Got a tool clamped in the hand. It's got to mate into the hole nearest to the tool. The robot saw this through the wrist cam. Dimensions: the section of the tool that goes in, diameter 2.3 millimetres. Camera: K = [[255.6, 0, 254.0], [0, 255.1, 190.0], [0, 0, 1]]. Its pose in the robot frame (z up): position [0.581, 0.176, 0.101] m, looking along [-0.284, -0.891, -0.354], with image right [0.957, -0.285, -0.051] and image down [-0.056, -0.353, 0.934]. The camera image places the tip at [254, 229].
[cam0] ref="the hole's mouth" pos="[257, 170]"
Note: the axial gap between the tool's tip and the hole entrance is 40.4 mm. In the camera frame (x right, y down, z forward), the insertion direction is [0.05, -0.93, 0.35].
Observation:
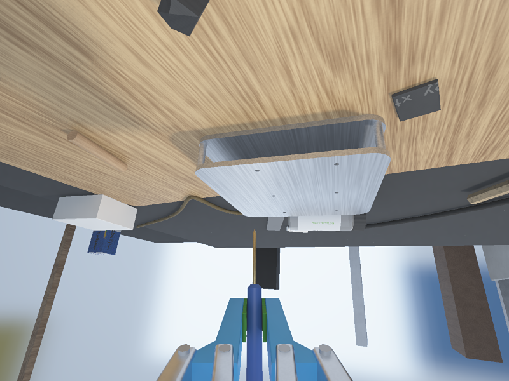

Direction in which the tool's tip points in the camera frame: [0.00, -0.93, 0.36]
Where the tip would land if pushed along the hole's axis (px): [257, 170]
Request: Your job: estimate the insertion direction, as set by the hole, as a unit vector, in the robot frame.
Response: [0.00, 0.00, -1.00]
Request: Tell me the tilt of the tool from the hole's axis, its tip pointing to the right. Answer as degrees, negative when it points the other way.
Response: -3
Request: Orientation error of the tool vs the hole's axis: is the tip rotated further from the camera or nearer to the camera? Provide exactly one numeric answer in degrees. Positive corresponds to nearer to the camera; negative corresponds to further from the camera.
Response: 0
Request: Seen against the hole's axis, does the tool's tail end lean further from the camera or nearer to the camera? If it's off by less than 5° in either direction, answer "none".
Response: none
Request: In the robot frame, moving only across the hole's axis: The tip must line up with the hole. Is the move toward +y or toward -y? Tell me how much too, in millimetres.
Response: +y, 0.2 mm
